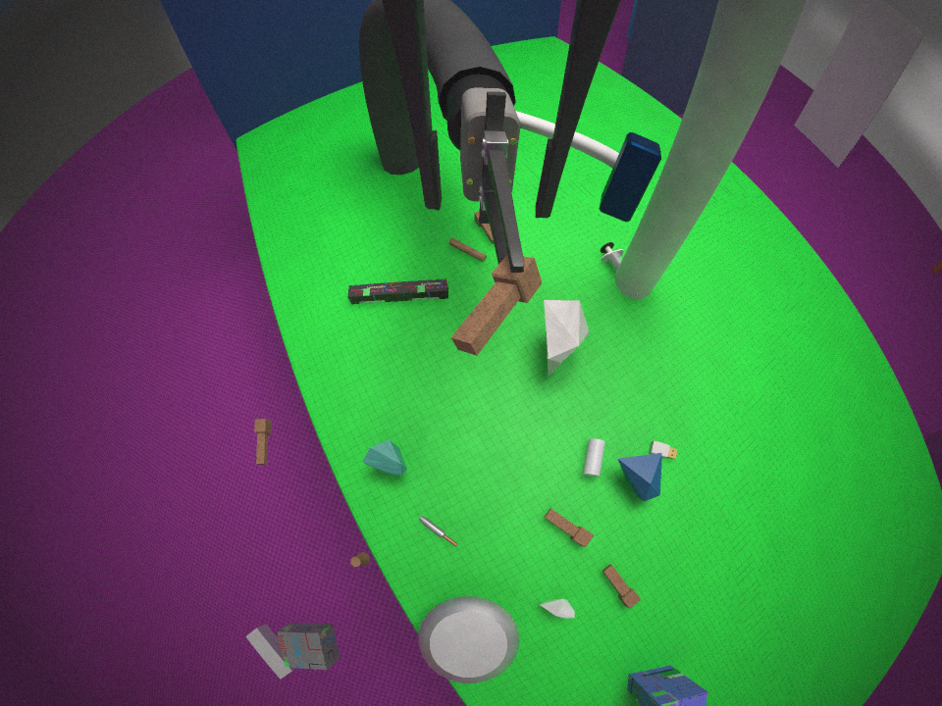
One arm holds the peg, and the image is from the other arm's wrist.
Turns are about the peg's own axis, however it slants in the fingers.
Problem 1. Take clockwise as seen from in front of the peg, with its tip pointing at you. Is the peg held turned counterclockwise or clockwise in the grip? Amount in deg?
Counterclockwise, 24°
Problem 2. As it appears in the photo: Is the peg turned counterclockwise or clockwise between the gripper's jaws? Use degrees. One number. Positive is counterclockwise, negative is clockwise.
+24
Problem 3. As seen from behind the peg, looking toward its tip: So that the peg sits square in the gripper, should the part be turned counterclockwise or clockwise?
Counterclockwise
